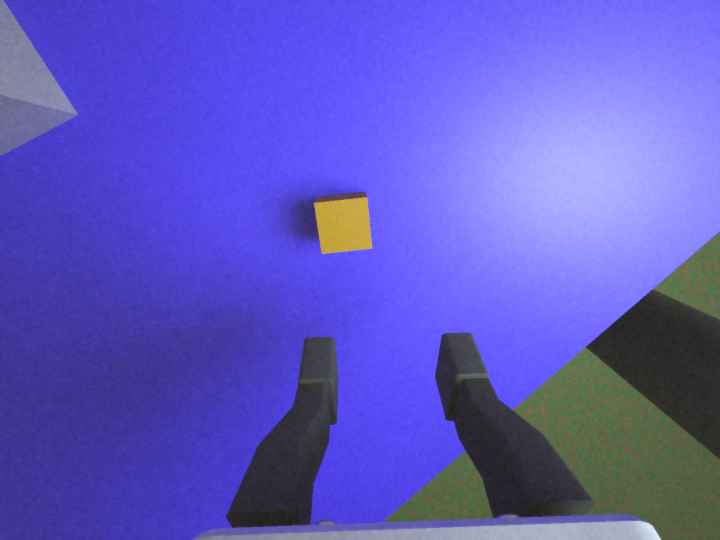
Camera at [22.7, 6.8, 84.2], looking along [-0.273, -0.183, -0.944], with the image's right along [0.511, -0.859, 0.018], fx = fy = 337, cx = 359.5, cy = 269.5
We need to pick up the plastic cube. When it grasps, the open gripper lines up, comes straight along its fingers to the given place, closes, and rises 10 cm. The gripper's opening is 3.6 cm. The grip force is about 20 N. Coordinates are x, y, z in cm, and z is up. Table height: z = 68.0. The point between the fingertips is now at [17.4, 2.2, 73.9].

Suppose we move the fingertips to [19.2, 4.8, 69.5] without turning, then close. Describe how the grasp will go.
It's held firmly, and lifts cleanly.

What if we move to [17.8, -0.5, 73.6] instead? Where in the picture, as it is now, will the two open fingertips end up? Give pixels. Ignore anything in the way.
[405, 378] and [501, 375]

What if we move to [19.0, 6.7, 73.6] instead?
[241, 259] and [351, 256]
